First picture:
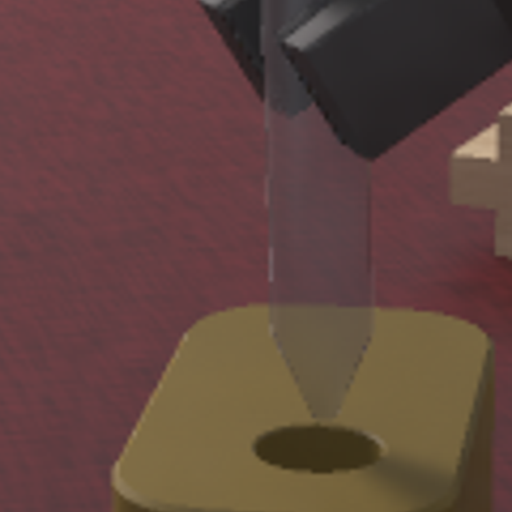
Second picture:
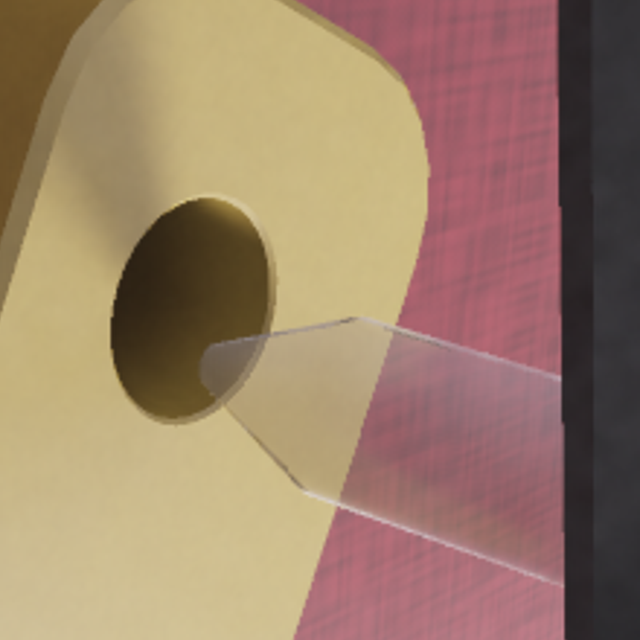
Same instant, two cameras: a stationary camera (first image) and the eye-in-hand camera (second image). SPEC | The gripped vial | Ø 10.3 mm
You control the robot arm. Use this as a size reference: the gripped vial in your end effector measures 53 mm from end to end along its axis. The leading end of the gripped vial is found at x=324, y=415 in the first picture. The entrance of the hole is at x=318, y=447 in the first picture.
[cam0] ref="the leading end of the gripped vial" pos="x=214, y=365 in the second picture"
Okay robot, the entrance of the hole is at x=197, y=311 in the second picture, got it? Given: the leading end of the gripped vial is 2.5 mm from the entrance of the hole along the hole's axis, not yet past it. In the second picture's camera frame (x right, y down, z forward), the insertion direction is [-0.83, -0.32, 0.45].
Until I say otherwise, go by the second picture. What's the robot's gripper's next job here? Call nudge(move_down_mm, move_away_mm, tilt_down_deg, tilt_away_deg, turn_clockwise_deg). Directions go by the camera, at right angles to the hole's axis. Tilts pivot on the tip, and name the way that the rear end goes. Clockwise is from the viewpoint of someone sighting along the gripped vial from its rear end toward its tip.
nudge(-2.6, 0.1, 1, -1, 0)
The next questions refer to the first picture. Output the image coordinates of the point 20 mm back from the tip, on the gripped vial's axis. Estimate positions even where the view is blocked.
x=319, y=231
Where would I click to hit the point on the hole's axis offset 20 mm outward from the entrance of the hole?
x=319, y=262
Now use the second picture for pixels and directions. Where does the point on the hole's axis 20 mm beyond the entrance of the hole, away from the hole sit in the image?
x=478, y=406
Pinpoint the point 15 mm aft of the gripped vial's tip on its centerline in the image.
x=427, y=436
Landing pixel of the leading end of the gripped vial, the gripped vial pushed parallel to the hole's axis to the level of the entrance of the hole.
x=181, y=354
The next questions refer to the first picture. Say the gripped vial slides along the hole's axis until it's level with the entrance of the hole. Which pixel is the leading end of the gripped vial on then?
x=324, y=438
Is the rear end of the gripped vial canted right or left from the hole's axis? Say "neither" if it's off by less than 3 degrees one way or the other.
neither
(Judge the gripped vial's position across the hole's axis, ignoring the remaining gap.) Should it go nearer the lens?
Yes
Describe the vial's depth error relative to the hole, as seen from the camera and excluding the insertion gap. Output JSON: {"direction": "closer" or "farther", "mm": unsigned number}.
{"direction": "farther", "mm": 2.6}
